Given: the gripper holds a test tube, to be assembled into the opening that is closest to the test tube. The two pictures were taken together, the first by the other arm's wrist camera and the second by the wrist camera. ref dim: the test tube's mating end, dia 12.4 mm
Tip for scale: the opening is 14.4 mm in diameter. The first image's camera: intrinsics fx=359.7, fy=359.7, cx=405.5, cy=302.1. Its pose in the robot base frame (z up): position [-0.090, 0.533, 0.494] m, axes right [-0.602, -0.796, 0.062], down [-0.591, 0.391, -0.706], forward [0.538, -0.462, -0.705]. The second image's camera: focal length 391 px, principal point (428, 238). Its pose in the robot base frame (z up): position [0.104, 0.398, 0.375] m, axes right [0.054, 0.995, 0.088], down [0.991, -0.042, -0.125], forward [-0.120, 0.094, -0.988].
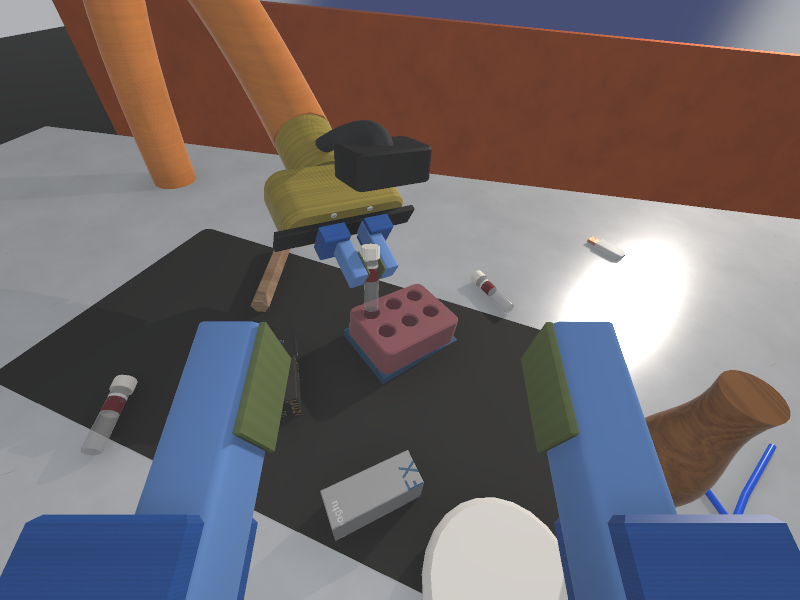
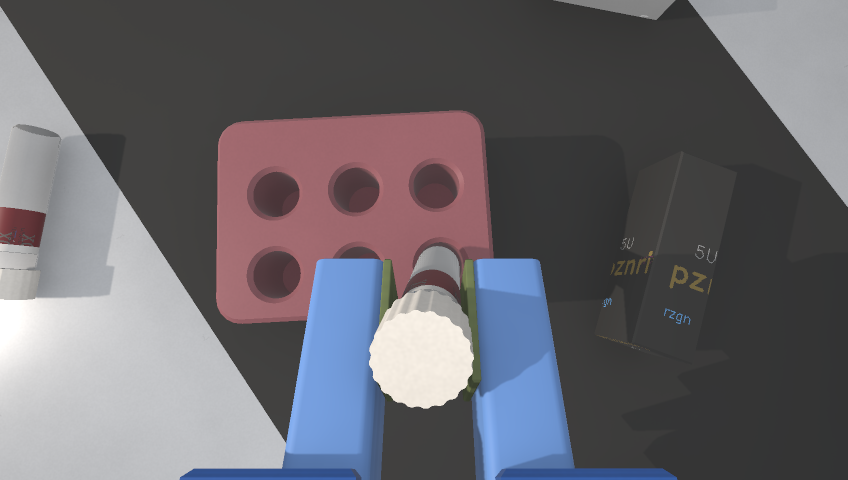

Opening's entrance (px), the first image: (370, 312)
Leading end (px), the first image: (371, 309)
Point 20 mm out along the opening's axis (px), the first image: (372, 295)
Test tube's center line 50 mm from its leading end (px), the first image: (370, 255)
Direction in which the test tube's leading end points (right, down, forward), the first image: [-0.02, 0.90, 0.44]
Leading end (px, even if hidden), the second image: (438, 266)
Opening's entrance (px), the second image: (441, 265)
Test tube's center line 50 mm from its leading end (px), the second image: (424, 337)
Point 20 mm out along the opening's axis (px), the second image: (443, 261)
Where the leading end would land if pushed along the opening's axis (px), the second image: (437, 266)
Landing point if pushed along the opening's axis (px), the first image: (371, 311)

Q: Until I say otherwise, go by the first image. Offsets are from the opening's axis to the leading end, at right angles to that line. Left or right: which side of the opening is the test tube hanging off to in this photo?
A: right

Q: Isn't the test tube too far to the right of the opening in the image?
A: Yes

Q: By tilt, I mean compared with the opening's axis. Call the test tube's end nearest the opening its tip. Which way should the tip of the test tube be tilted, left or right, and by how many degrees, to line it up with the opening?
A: Left, 6 degrees

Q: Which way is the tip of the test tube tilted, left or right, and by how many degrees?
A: Right, 6 degrees

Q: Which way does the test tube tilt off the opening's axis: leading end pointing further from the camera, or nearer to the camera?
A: Nearer

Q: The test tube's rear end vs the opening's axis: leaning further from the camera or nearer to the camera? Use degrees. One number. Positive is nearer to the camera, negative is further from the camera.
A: -16
